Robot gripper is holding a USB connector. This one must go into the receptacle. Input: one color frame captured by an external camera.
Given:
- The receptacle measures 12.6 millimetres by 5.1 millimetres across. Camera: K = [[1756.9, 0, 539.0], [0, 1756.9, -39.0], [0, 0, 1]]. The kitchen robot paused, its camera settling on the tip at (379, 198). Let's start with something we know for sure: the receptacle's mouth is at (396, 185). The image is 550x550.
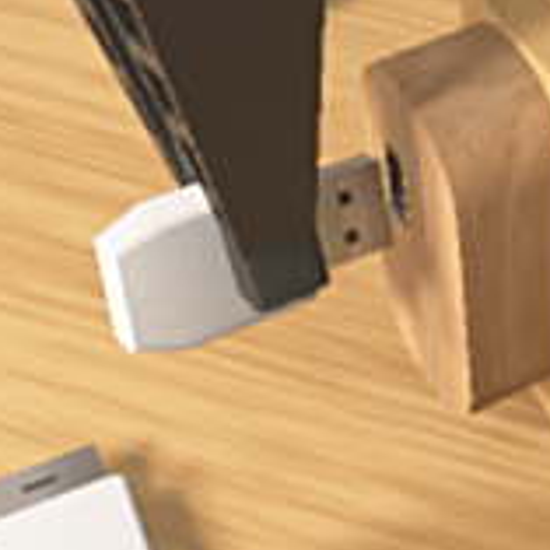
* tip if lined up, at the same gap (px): (378, 193)
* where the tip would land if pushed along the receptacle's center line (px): (397, 191)
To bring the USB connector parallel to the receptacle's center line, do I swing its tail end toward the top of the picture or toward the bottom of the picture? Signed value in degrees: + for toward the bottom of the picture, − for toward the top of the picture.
2
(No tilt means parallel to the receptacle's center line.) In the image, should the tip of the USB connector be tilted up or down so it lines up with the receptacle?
up
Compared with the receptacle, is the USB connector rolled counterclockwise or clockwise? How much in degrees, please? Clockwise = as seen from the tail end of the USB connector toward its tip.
23 degrees counterclockwise
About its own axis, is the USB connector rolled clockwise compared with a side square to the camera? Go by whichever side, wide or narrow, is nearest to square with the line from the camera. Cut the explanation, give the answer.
yes
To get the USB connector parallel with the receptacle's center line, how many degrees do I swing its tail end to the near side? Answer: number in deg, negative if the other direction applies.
-8
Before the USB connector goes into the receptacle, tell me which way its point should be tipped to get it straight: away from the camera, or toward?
Toward
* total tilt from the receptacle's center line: 8 degrees
